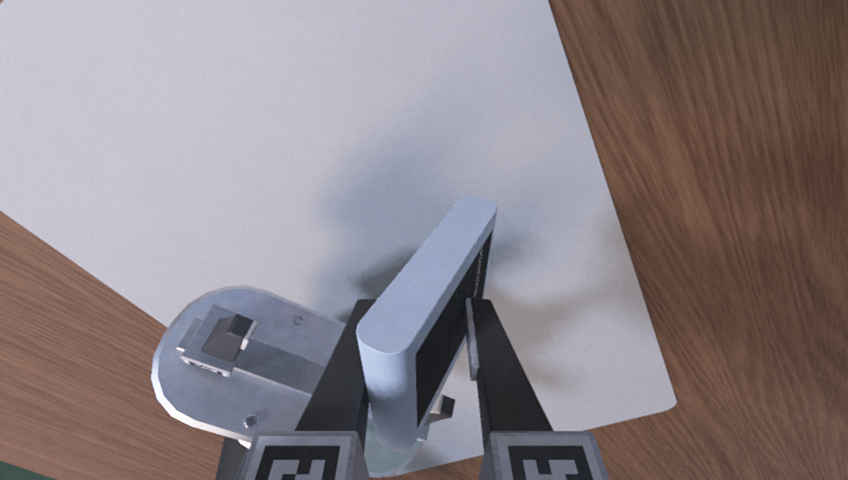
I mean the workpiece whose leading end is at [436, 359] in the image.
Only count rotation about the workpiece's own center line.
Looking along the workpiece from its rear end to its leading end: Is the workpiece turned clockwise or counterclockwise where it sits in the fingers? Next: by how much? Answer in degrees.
28° clockwise
